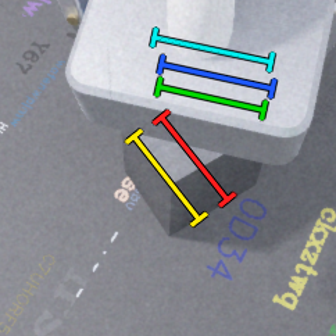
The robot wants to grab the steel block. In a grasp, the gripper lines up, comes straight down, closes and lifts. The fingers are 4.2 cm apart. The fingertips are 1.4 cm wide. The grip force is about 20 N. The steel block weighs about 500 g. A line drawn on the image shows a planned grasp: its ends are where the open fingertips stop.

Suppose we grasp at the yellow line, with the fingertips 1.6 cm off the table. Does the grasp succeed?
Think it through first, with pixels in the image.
Open fingertips: (133, 136) and (198, 219)
Way in: clear.
The fingers overlap it by 3.1 cm from their tips.
Width at the pads: 3.3 cm
Once gripped, the pads press on it head-on.
Weight: about 500 g
Center of mass: (192, 150), 1.3 cm horizontally from the middle of where it's gripped
The pads can hold that.
Answer: Yes
